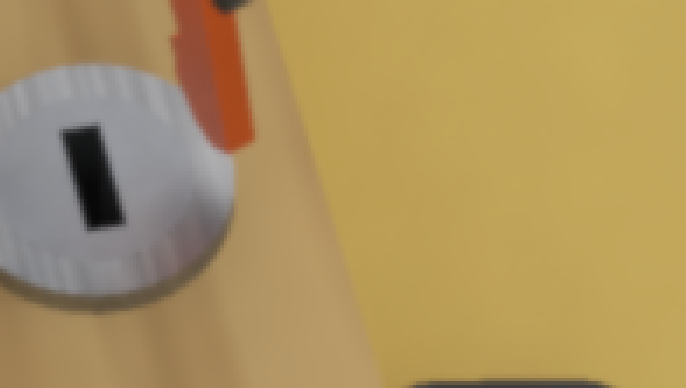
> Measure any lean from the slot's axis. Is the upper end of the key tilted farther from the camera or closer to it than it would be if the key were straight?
closer

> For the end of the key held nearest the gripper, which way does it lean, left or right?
left

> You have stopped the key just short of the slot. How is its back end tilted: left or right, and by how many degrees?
Left, 5.8°

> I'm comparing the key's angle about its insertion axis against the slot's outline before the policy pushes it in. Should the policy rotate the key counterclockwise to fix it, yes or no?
No.

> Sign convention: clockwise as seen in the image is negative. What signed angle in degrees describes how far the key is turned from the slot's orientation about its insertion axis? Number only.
15.0

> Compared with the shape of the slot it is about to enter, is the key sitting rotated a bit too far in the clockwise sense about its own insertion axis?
No

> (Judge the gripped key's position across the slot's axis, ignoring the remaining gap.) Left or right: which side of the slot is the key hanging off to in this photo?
right

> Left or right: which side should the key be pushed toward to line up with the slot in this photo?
left

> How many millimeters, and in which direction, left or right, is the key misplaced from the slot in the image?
8.7 mm, right
